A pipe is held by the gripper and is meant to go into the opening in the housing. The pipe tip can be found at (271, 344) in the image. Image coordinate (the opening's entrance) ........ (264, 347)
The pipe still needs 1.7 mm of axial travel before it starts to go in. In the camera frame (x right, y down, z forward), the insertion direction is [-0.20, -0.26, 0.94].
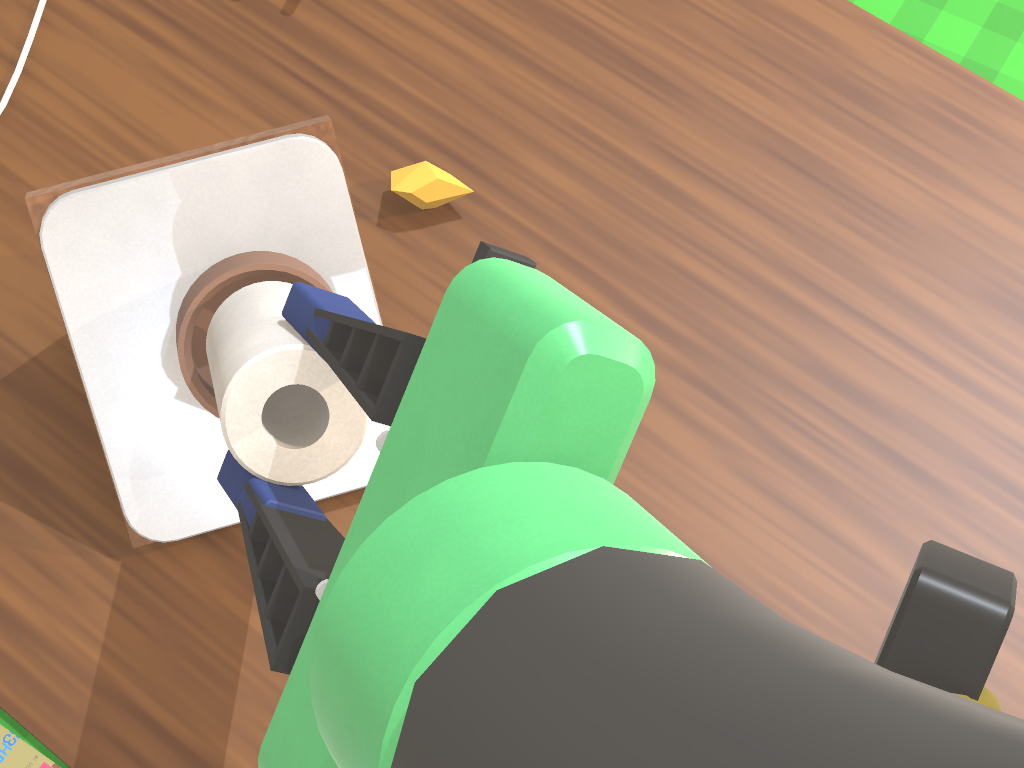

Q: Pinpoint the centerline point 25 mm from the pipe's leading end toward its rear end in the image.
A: (279, 368)
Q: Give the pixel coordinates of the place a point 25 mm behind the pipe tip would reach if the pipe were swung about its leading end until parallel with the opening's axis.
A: (279, 367)
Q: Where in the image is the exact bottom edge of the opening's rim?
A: (267, 417)
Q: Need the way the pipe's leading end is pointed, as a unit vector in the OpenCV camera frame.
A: [-0.20, -0.26, 0.94]
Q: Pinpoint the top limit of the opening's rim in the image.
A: (262, 277)
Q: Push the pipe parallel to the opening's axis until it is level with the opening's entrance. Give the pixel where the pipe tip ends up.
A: (270, 342)
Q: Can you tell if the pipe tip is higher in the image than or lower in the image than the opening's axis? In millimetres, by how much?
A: 1.4 mm higher
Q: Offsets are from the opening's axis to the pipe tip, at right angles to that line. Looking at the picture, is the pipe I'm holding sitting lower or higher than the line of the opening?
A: higher
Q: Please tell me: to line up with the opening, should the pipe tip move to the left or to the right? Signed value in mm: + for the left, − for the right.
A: +1.7
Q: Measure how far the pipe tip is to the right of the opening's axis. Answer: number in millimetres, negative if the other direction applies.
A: +1.7
